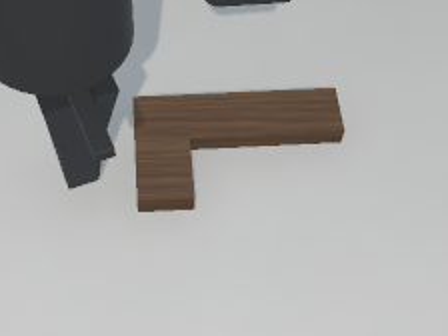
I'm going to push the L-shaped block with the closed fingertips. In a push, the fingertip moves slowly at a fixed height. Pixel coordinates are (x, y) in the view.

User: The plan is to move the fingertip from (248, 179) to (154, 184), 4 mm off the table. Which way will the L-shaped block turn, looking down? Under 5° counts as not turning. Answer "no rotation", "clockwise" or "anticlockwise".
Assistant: clockwise

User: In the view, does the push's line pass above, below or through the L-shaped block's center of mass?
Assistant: Below it

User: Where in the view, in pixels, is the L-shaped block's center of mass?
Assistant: (219, 132)
